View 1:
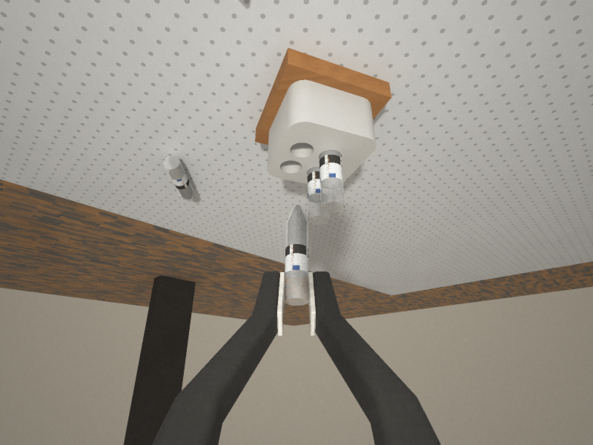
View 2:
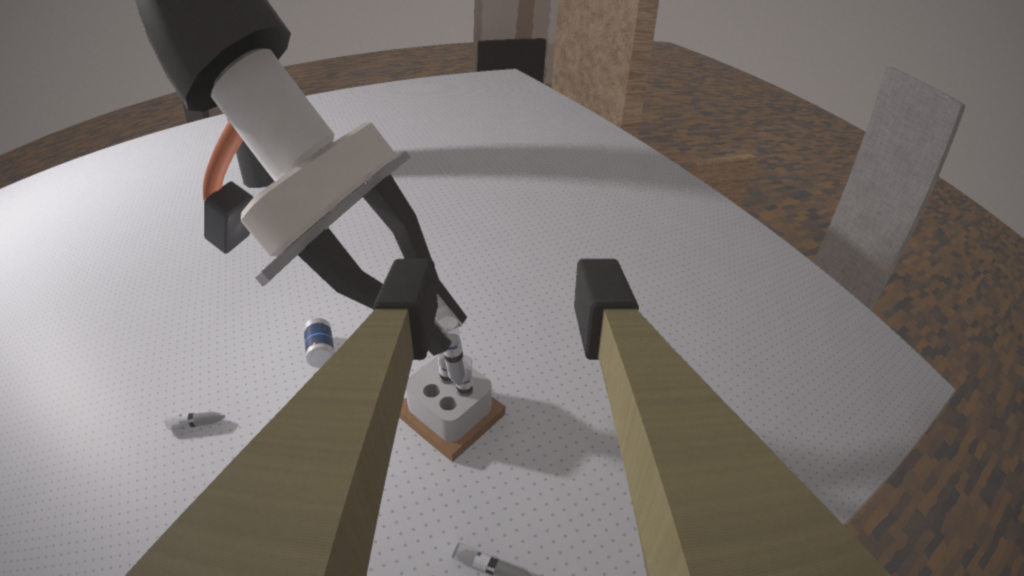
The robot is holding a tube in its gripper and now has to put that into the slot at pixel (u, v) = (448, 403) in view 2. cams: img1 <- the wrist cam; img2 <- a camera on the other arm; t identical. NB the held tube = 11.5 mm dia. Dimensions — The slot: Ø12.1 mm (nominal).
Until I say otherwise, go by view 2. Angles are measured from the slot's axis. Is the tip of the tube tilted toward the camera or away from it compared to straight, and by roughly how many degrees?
Toward the camera, 2°
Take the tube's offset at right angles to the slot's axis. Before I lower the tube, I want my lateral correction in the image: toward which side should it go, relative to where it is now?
The left.
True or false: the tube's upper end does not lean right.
true
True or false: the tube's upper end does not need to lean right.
false
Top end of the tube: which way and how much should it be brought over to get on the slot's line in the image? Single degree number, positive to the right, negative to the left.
6°
